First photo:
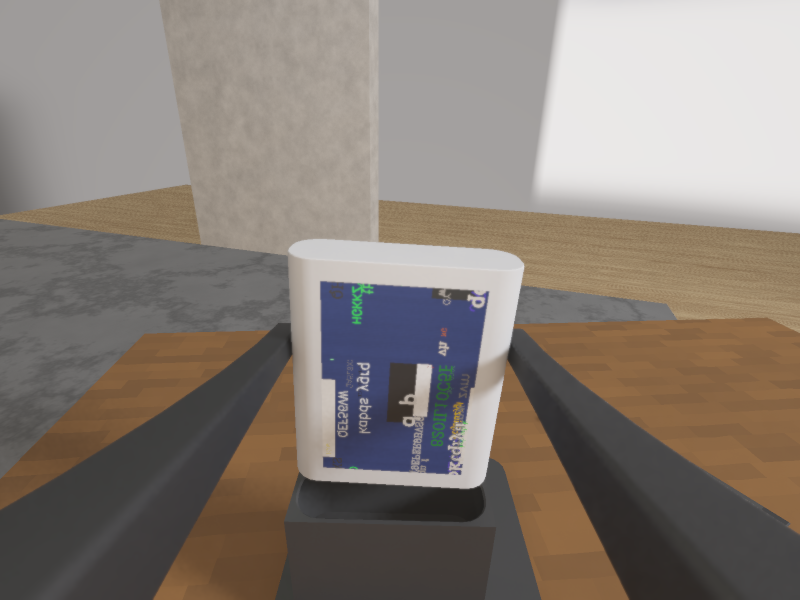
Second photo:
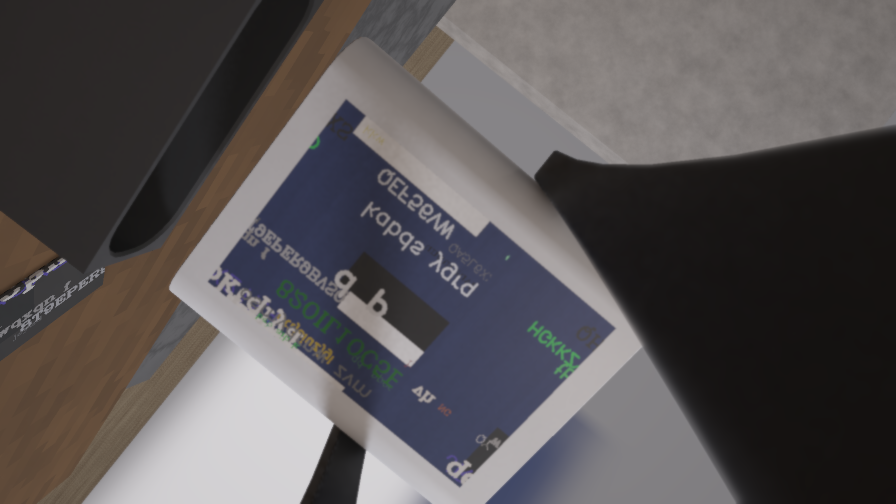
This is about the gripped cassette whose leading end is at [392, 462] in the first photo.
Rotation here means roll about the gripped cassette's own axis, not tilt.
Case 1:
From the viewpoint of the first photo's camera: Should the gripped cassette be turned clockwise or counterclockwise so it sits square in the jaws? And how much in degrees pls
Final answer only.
0.0°

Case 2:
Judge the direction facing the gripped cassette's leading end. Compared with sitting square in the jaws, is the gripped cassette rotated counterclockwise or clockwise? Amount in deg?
0.0°
